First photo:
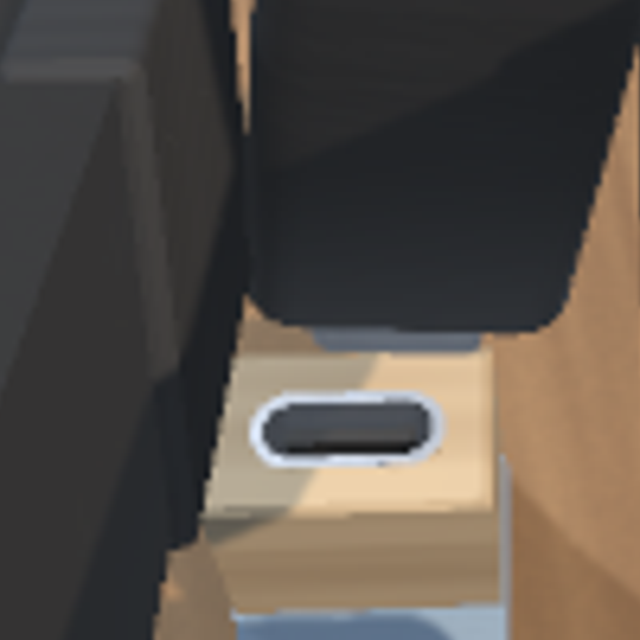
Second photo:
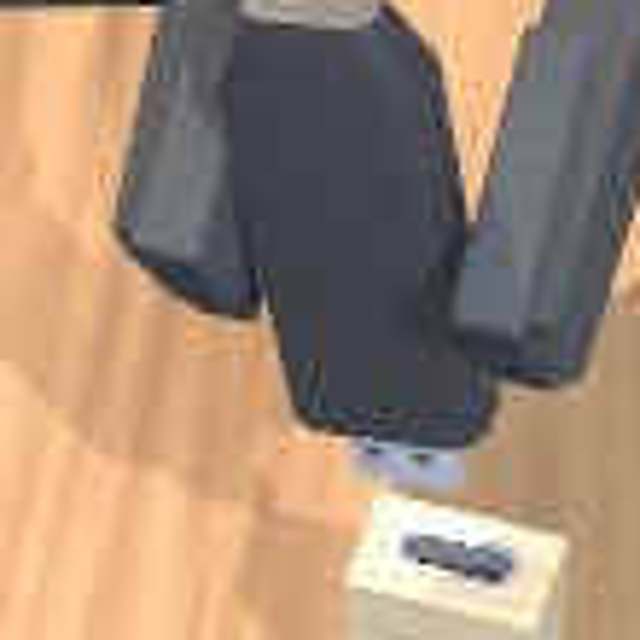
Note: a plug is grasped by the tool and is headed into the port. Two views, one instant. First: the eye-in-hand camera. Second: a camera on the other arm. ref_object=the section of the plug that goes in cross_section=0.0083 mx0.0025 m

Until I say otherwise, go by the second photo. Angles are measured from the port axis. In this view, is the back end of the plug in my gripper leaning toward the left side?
Yes
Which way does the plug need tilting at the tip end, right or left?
Left
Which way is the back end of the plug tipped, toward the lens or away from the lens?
Away from the lens
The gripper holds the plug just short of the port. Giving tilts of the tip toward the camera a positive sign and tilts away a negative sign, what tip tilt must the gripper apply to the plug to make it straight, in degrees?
-3°
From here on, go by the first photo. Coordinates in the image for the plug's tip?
[397, 332]
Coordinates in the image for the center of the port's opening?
[348, 429]
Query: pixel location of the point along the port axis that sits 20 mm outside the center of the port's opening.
[306, 252]
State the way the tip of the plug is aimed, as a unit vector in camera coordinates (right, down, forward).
[-0.20, 0.51, 0.84]
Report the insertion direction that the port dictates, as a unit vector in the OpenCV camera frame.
[-0.06, 0.52, 0.85]
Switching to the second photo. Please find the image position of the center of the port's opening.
[455, 556]
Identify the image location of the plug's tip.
[410, 473]
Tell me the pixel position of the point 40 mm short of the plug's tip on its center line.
[326, 68]
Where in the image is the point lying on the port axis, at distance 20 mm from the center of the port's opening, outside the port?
[457, 383]
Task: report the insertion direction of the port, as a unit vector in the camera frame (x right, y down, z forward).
[0.04, 0.64, 0.77]
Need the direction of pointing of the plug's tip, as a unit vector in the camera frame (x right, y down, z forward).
[0.17, 0.67, 0.73]
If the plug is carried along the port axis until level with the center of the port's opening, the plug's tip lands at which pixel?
[410, 554]
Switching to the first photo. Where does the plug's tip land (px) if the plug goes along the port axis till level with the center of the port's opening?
[412, 412]
